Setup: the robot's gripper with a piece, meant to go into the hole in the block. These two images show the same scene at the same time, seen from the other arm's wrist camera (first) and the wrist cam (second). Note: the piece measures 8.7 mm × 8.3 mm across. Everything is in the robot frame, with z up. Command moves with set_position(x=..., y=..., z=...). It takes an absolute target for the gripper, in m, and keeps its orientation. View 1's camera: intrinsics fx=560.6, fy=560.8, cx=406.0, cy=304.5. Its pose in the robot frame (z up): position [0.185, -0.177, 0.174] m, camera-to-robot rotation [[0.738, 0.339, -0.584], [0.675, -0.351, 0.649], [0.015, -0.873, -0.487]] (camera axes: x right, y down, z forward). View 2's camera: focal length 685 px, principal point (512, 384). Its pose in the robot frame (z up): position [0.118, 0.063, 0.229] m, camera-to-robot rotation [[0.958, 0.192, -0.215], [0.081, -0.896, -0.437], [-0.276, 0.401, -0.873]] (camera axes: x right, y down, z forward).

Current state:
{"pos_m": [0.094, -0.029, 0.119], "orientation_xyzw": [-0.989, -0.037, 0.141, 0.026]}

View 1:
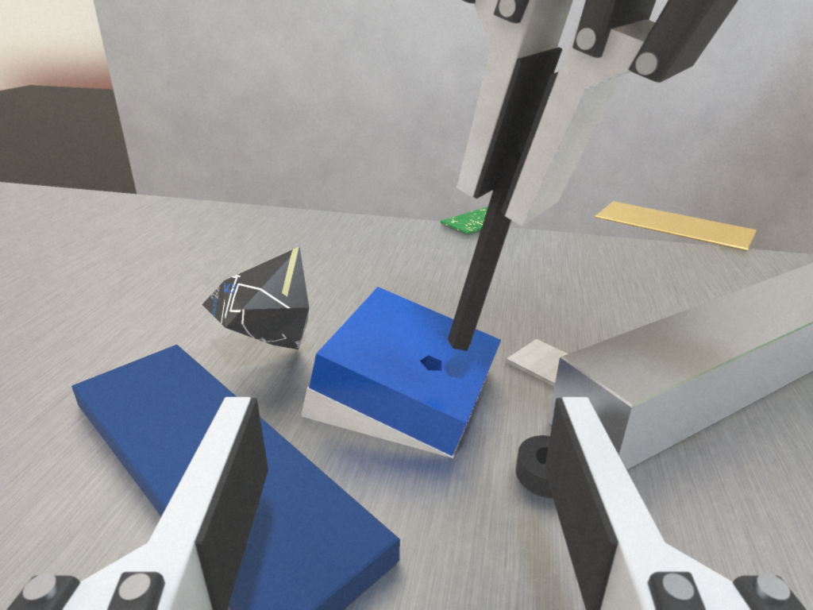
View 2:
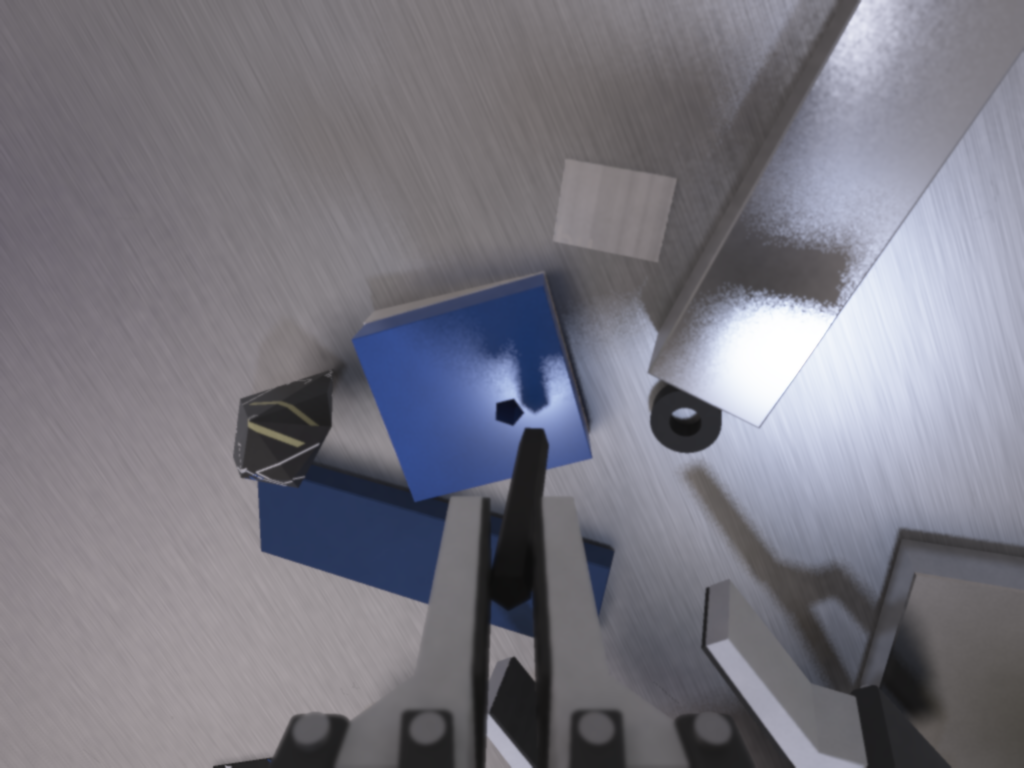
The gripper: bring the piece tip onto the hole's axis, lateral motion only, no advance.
set_position(x=0.086, y=-0.028, z=0.121)
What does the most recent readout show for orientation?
[-0.989, -0.037, 0.141, 0.026]
